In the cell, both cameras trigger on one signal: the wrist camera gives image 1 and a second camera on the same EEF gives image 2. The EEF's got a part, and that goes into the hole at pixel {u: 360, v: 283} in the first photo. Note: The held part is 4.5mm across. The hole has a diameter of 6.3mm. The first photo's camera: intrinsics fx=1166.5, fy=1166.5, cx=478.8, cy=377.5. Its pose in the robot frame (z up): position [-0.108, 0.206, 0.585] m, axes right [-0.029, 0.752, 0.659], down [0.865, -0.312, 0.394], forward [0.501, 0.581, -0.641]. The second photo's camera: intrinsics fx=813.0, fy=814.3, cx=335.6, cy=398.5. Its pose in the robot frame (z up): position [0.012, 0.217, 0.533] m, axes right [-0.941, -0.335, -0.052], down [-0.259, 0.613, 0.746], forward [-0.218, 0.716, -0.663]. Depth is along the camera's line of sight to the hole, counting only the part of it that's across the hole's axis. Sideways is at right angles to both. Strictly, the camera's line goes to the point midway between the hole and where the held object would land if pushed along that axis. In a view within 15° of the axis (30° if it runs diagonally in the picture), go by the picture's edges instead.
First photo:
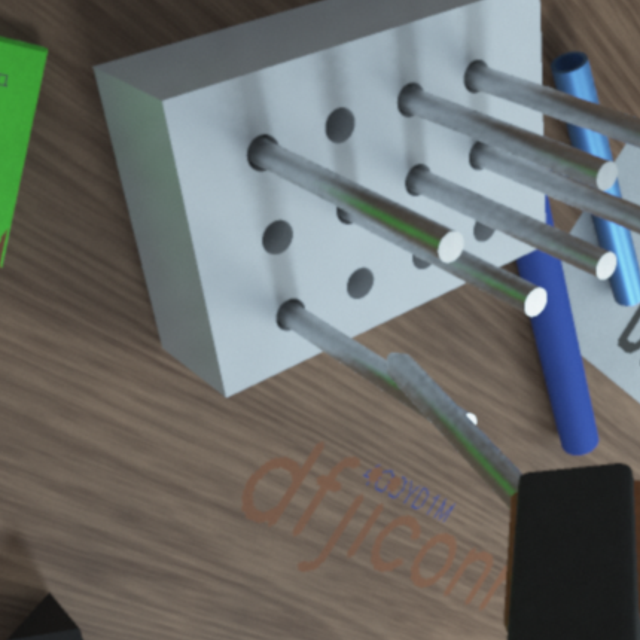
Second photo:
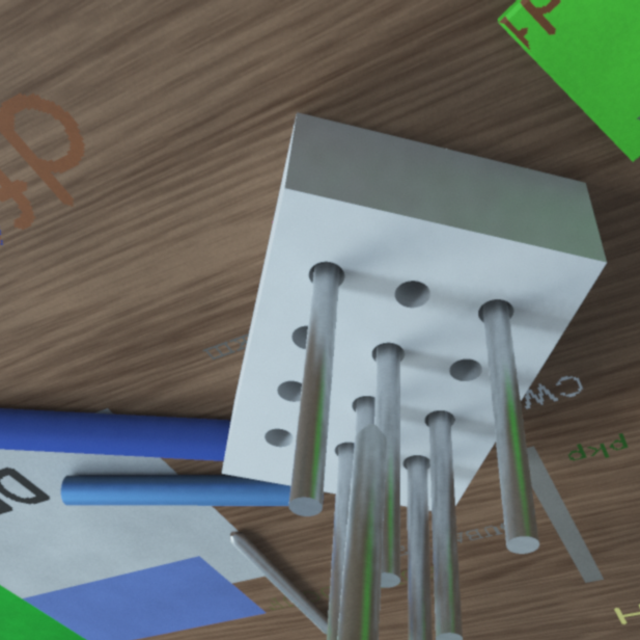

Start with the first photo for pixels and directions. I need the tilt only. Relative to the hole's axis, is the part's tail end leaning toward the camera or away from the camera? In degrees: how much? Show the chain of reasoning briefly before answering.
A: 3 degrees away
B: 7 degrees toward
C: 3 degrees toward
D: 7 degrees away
If it were straight, the part would be seen about 46° from end-on
It's seen about 43° from end-on
Its tail end leans 46 - 43 = 3° toward the camera, so its tip points away from the camera
Final answer: C
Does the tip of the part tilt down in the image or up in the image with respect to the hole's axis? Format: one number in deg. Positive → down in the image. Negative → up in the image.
-10
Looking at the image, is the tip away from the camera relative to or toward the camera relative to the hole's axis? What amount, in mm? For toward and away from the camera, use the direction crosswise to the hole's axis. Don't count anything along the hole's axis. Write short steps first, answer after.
The first photo: tip at (391, 357), hole at (360, 283)
The second photo: tip at (371, 428), hole at (308, 338)
Let g be the gap along the axis, d the offset away from the first photo's camera, and s the offset downward in the first photo
s ≈ 8.1 mm
In the first photo it looks 9.9 mm out along the axis: 0.68 g + 0.73 d - 0.02 s = 9.9
In the second photo it looks 10.4 mm across the axis (right is positive): -0.82 d - 0.58 s = 10.4
Solving: g = 34.6 mm, d = -18.4 mm
Final answer: Toward, 18.4 mm
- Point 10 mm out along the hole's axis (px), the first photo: (393, 302)
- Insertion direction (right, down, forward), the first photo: [-0.66, -0.39, 0.64]
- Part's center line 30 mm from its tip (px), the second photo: (360, 594)
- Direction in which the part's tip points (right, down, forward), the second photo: [0.08, -0.61, 0.79]
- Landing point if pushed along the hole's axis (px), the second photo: (376, 273)
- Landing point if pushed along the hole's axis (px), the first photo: (270, 281)
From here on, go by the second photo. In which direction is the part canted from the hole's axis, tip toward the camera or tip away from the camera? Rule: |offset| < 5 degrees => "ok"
Away
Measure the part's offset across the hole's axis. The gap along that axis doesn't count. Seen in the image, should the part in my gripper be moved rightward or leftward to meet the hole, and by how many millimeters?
Leftward, 11.3 mm
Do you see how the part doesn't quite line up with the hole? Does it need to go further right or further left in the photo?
It needs to go further left.
